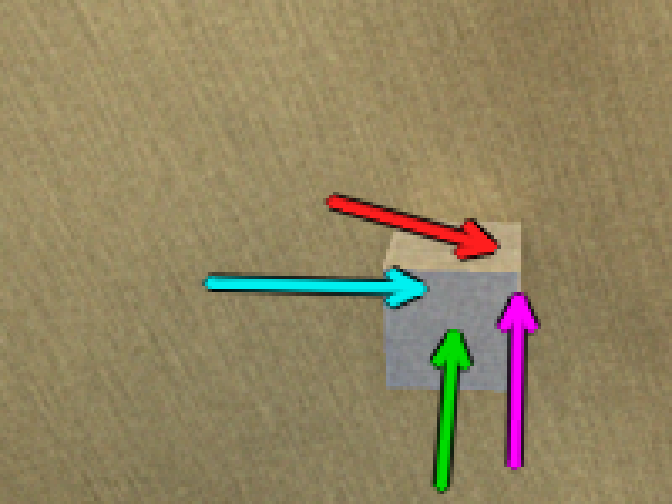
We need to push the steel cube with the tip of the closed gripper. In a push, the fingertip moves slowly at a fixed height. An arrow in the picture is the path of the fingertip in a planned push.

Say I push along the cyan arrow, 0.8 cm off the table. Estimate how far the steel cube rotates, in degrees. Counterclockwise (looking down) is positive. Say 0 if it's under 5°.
0
